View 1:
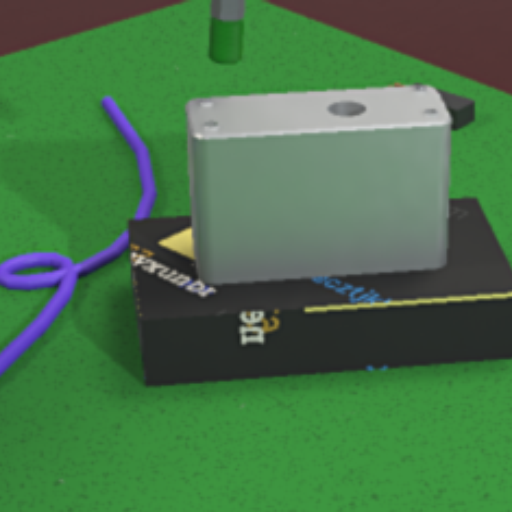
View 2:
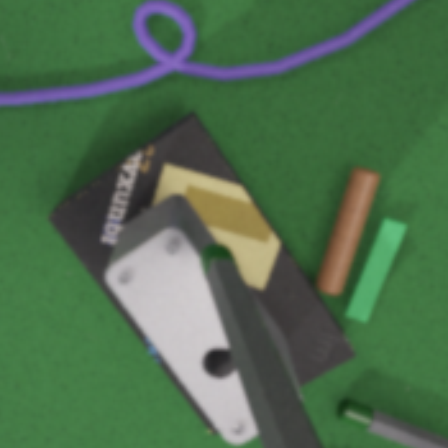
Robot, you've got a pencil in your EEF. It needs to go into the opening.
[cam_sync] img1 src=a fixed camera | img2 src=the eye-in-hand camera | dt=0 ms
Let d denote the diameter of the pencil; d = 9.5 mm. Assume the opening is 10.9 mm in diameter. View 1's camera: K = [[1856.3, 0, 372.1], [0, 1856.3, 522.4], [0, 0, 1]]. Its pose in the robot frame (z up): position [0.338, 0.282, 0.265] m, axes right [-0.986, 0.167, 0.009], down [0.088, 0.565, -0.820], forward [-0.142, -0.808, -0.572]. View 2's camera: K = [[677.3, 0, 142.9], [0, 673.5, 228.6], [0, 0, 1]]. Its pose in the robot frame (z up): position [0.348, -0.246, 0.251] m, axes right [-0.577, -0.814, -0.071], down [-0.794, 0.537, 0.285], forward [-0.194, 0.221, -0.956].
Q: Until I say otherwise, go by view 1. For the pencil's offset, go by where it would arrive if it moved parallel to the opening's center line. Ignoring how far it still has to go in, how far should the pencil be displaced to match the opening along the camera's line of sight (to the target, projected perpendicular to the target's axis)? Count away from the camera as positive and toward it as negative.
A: -15 mm
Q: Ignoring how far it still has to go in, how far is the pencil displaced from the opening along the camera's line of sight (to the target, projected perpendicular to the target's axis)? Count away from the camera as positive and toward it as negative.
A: +15 mm
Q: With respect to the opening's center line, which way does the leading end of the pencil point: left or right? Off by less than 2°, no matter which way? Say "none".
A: Left
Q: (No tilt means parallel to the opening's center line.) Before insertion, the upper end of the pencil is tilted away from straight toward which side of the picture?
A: Right
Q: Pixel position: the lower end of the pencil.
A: [224, 60]
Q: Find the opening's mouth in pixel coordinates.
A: [346, 108]
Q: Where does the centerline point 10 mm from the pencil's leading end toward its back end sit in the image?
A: [226, 25]
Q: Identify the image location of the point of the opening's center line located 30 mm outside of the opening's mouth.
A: [346, 2]
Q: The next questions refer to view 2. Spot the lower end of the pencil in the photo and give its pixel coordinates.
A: [215, 257]
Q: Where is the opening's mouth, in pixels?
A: [219, 363]
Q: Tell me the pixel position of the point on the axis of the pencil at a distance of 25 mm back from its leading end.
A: [230, 294]
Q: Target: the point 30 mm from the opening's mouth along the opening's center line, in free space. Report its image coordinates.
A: [223, 417]
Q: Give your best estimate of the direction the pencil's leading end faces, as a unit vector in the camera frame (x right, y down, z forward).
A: [-0.04, -0.32, 0.95]
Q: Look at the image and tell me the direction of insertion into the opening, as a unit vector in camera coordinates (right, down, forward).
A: [0.07, -0.29, 0.96]
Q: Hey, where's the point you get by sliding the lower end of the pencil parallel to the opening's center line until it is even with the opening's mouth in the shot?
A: [214, 248]
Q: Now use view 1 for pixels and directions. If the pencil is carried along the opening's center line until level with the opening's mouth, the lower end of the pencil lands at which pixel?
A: [226, 89]
